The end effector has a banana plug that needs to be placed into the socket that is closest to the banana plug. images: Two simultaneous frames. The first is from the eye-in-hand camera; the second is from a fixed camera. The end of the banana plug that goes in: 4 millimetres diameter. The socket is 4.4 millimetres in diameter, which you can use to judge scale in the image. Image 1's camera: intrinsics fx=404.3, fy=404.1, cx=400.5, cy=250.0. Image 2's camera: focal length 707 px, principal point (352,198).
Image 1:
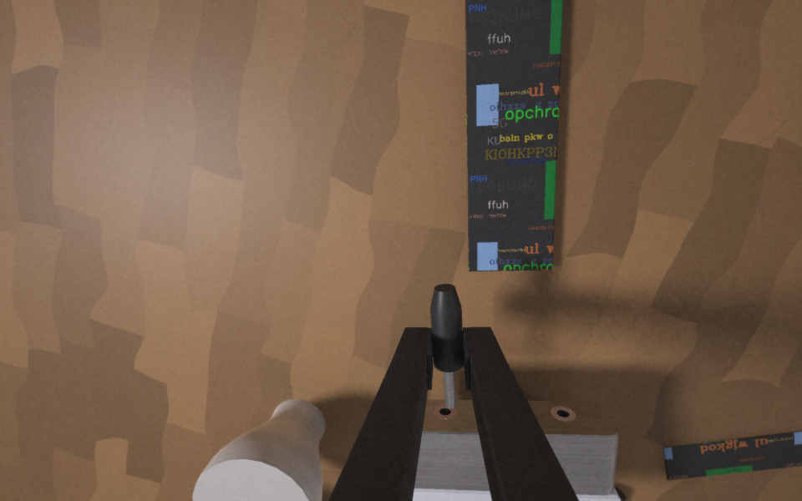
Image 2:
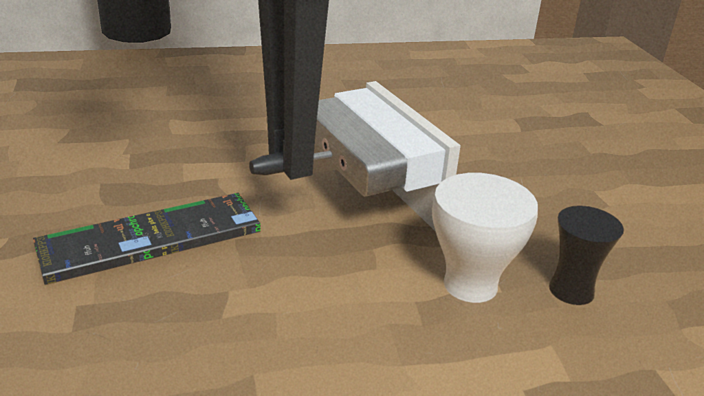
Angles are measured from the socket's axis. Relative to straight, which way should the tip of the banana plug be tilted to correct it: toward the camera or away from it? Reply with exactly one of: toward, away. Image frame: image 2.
toward
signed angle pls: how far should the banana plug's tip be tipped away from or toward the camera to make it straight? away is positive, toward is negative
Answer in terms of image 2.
-2.9°
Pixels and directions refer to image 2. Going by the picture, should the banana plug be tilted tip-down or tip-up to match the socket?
tip-up
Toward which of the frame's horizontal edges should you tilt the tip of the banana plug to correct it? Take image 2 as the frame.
Toward the top edge
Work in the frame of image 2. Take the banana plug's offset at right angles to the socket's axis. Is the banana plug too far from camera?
No
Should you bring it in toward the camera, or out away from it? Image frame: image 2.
Out away from it
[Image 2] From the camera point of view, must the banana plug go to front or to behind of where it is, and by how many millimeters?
To behind, 1.1 mm
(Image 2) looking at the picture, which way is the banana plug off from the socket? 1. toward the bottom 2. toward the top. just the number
2
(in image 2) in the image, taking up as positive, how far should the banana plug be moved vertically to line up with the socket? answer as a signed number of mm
-6.0 mm
